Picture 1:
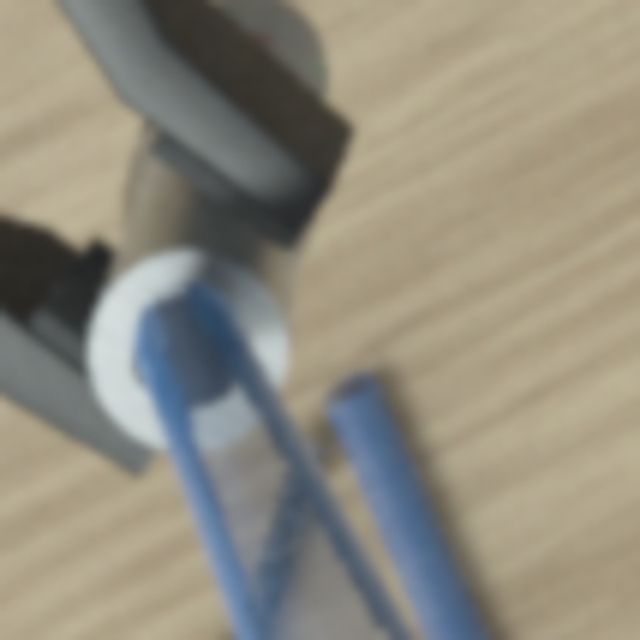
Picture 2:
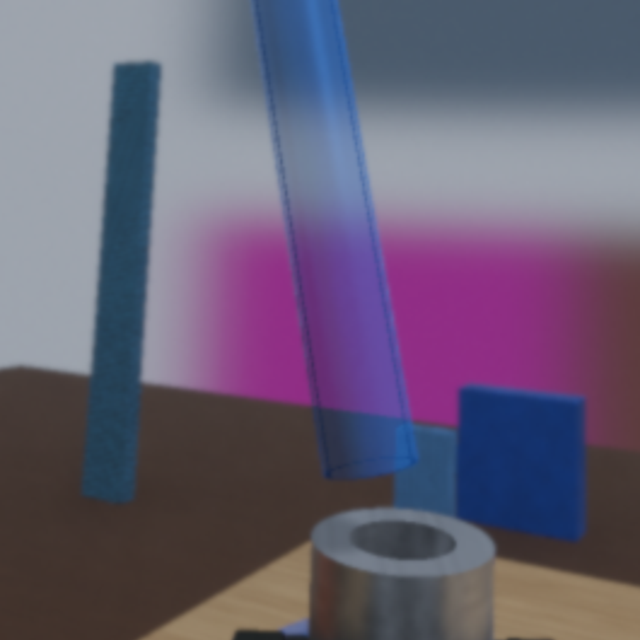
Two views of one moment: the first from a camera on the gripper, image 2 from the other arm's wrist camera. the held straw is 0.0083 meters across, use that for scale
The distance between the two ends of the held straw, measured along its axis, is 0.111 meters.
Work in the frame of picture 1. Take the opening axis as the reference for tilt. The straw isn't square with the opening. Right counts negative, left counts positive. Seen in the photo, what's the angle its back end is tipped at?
-10°
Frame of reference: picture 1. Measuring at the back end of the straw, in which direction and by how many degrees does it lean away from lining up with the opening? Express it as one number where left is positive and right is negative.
-10°
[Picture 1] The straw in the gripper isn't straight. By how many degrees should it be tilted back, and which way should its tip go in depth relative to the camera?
8°, tip toward the camera
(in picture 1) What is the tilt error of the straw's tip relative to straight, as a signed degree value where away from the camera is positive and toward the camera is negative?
+8°
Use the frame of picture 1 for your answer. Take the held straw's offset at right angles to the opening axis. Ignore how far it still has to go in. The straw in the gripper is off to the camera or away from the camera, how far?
To the camera, 3 mm.
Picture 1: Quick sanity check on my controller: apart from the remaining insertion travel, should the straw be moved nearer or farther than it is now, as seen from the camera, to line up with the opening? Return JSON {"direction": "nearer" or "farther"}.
{"direction": "farther"}
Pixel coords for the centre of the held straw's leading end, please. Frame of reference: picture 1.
(186, 337)
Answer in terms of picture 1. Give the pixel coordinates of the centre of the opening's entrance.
(188, 351)
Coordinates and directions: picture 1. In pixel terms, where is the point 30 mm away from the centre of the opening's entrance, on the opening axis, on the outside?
(152, 523)
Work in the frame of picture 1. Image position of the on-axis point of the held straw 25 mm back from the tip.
(232, 438)
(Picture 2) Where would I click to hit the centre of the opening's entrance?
(402, 539)
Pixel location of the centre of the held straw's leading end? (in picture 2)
(370, 467)
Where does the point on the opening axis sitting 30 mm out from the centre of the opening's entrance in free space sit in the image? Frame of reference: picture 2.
(409, 191)
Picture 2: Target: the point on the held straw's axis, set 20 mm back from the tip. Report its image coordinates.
(332, 234)
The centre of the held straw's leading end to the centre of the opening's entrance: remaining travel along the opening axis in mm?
6 mm
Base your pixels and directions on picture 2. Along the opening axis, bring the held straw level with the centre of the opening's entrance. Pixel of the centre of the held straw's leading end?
(368, 545)
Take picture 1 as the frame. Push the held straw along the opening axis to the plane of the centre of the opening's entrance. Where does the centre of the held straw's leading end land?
(192, 307)
